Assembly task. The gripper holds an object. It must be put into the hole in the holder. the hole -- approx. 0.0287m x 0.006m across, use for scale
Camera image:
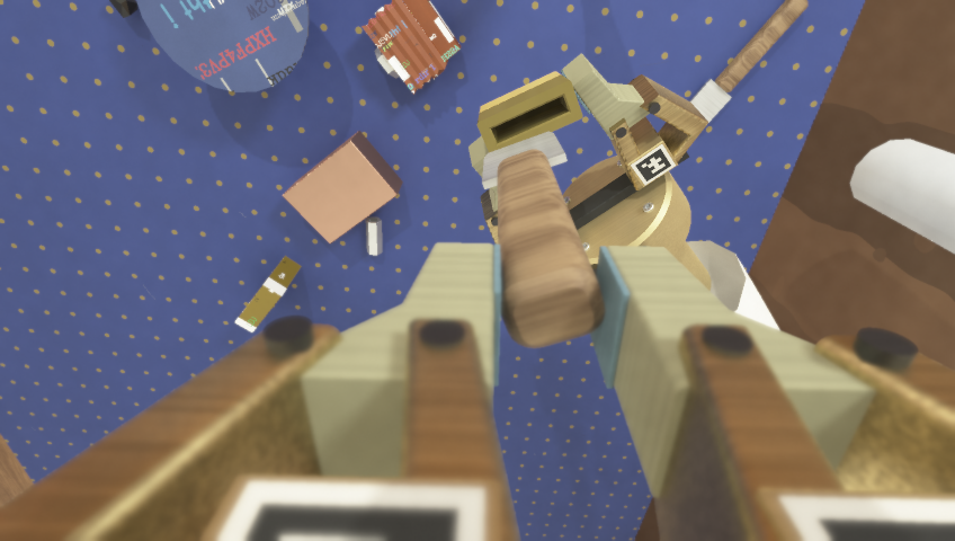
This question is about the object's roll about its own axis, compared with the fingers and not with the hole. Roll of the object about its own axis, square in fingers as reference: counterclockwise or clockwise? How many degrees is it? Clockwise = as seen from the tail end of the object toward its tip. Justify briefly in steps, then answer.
Across its tip, its midline runs from [488, 154] to [549, 132]
Square in the fingers, that would run from [486, 143] to [550, 144]
So it's rolled about 20° counterclockwise
Answer: Counterclockwise, 20°
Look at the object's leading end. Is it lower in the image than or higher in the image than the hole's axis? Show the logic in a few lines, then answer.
Tip at [518, 143], hole at [529, 120]
Gap along the axis ≈ 9.8 mm
Pushed straight in, it lands at [517, 138]
Its miss has a component of 17.8 px down in the image
Scale that way ≈ 2.75 px/mm
Offset = 17.8 / 2.75 = 6.5 mm
Answer: Lower
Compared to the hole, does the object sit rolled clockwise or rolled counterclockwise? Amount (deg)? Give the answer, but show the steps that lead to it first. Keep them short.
Across its tip, its midline runs from [488, 154] to [549, 132]
Matched to the hole, that would run from [489, 156] to [548, 130]
So it's rolled about 4° clockwise
Answer: Clockwise, 4°
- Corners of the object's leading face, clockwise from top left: [487, 153], [548, 131], [549, 134], [488, 156]
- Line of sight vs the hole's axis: 10°
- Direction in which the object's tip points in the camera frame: [0.03, -0.46, 0.89]
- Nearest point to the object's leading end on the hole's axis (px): [531, 125]
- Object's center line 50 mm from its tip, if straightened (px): [526, 184]
